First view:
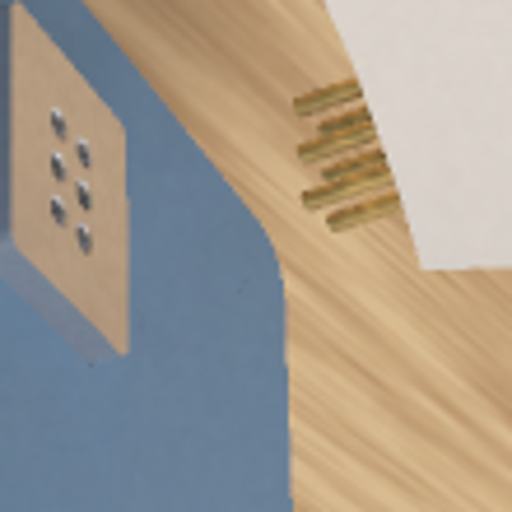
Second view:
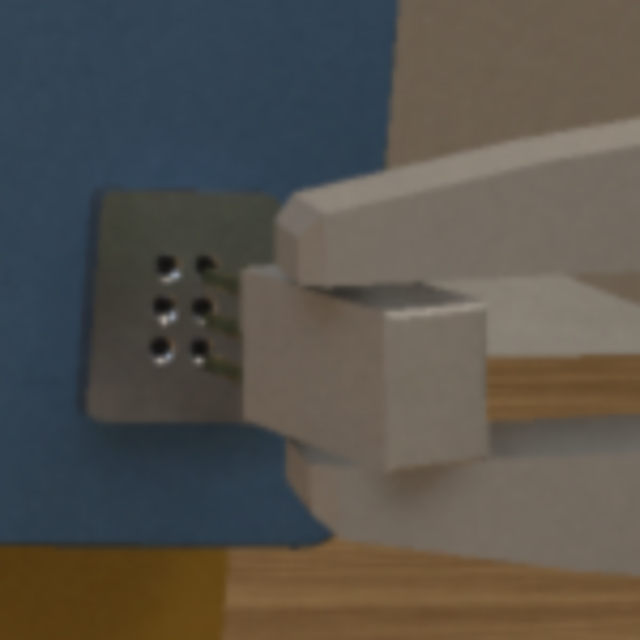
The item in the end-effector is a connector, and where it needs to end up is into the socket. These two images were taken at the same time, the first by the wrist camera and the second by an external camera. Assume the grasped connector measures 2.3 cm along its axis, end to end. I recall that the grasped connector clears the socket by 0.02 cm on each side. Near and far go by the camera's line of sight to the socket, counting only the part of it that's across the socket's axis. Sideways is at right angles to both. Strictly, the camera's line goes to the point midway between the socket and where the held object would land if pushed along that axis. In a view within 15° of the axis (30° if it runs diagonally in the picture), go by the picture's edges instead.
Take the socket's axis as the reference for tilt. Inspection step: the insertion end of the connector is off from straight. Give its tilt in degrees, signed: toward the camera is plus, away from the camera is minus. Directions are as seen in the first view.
-4°

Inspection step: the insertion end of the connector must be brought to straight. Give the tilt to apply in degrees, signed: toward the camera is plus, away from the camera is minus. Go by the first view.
4°

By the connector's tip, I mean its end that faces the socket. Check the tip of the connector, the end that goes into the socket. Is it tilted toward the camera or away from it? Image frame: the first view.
Away from it

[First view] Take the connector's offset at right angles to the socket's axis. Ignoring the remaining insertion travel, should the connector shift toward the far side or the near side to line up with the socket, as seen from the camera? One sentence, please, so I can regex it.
It should shift toward the near side.

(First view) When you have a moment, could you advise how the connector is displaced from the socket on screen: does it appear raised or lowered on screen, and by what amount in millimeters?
Lowered, 2 mm

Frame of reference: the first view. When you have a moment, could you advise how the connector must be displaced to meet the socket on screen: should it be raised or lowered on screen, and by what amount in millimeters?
Raised, 2 mm

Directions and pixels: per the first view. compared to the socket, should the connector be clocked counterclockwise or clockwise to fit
clockwise

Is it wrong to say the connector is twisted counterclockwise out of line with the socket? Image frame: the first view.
No

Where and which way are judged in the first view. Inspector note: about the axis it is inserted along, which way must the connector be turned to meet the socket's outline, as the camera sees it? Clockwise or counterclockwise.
clockwise
